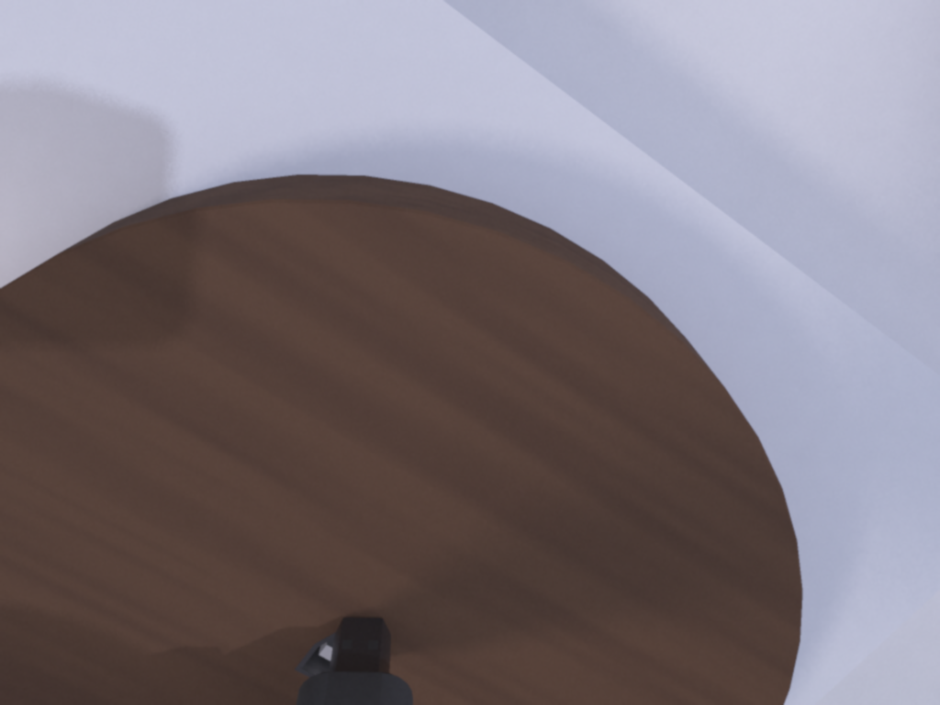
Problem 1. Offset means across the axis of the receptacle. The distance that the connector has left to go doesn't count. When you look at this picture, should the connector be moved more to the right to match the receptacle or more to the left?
left
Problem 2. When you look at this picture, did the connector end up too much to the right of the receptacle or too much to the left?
right
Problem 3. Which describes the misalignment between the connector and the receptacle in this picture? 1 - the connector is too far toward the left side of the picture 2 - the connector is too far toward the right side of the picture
2
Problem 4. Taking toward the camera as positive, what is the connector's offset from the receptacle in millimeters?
5.5 mm
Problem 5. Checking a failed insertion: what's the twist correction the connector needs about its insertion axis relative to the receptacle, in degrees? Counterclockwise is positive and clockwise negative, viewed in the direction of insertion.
-32°
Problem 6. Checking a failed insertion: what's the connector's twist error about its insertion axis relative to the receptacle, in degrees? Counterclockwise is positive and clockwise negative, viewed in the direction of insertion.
32°
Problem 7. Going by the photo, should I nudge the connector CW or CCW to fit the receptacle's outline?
Nudge it 32° CW.
